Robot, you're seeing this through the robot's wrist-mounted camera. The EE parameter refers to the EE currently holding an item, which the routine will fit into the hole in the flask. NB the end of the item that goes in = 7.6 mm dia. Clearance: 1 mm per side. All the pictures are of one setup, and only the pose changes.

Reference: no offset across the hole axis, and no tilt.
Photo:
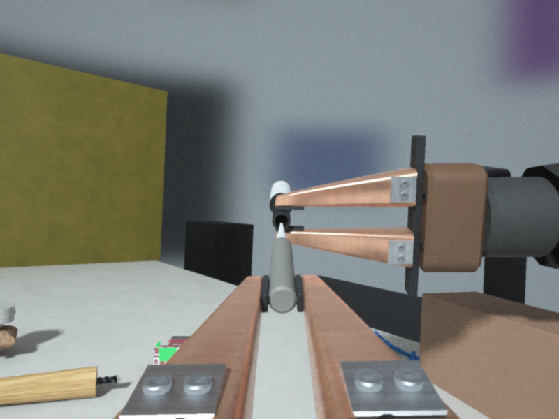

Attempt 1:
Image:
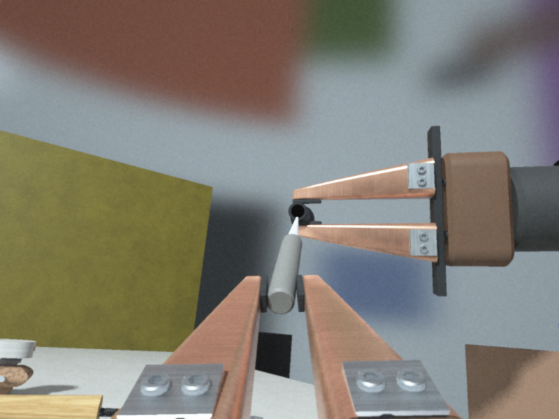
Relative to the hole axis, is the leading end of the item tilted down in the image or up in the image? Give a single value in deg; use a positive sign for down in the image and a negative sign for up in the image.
-19
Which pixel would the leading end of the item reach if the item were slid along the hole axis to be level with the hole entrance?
(297, 219)
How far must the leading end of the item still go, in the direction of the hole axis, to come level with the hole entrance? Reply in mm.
Unclear when looking along the axis: about 0 to 16 mm. A look from the side would settle it.

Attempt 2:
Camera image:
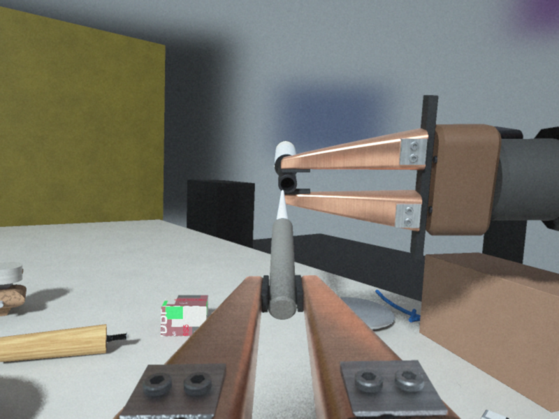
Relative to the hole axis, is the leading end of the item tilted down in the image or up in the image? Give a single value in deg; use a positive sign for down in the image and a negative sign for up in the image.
-6
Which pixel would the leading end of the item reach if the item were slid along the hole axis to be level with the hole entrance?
(282, 187)
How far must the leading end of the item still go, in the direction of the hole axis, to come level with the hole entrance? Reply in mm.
Unclear when looking along the axis: about 0 to 20 mm. A look from the side would settle it.

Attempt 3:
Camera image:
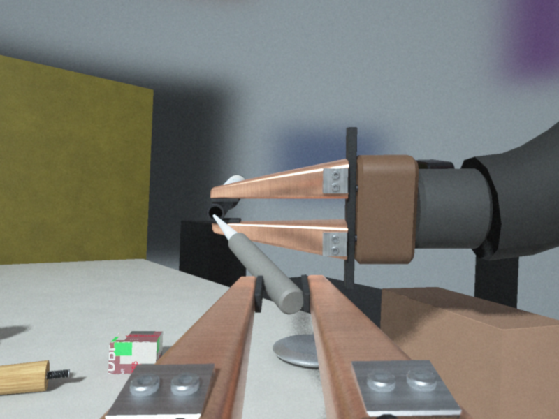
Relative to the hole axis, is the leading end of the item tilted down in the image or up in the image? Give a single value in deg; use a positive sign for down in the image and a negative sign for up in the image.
-4
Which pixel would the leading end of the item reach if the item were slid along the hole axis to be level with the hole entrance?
(218, 210)
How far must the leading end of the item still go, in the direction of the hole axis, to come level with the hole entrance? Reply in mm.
Unclear when looking along the axis: about 0 to 26 mm. A look from the side would settle it.

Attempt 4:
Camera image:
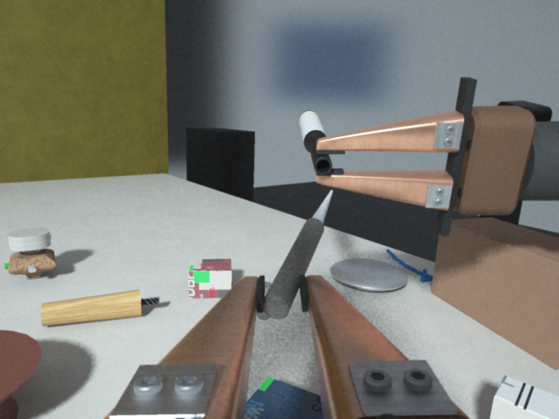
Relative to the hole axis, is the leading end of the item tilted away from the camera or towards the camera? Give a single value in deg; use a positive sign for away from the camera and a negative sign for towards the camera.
6
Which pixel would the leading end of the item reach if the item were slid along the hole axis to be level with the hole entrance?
(327, 176)
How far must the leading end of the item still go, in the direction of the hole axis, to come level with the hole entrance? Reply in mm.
28.2 mm

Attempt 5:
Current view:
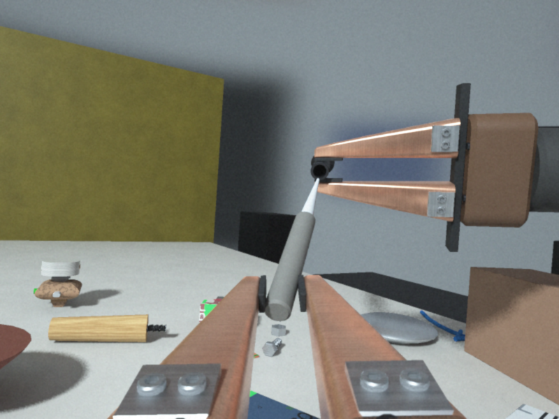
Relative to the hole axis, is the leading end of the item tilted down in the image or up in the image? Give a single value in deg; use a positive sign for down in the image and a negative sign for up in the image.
-16
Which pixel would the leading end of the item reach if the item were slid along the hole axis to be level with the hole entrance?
(319, 174)
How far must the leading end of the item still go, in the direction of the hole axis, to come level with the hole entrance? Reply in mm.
Unclear when looking along the axis: about 6 to 36 mm. A look from the side would settle it.

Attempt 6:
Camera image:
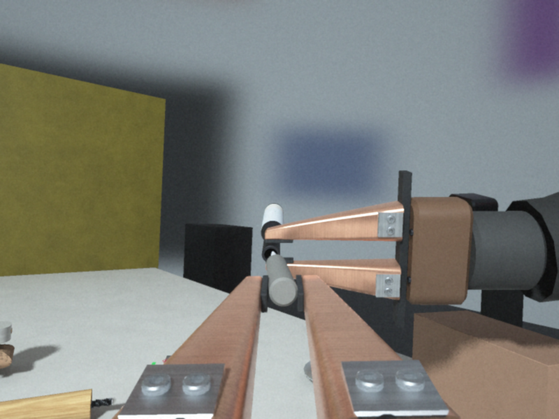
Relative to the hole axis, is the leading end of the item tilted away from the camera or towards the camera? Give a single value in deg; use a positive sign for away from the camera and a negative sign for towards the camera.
11
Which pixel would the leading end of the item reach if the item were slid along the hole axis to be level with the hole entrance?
(273, 248)
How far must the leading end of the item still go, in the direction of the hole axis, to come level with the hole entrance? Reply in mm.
10.7 mm

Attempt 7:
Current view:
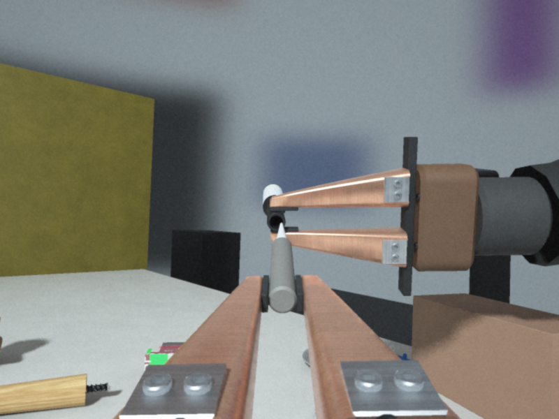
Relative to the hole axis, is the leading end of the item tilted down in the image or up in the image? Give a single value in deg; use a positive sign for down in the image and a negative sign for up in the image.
-1
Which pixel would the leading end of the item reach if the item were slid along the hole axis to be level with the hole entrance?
(281, 221)
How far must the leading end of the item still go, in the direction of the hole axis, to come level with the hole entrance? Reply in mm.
Unclear when looking along the axis: about 0 to 17 mm. A look from the side would settle it.
